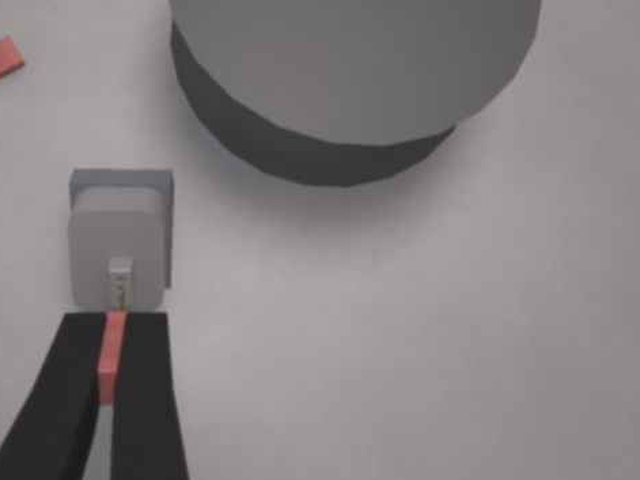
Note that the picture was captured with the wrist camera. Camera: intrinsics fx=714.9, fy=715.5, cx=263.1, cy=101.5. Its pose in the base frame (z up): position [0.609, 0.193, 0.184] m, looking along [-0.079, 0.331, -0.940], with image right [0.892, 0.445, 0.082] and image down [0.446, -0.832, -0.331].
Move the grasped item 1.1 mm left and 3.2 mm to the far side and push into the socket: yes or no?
Yes. It's already straight, so go ahead.
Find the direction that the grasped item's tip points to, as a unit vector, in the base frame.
[-0.31, 0.61, -0.73]
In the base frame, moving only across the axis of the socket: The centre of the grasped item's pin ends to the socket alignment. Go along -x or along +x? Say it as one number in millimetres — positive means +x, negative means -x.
-0.5
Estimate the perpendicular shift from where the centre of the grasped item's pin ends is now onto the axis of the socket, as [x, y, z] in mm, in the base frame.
[-0.5, -2.6, -2.0]
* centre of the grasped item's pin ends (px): x=123, y=302
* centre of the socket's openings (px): x=120, y=288
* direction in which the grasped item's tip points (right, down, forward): [-0.07, -0.41, 0.91]
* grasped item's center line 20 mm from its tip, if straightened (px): x=111, y=374
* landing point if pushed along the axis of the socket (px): x=127, y=278
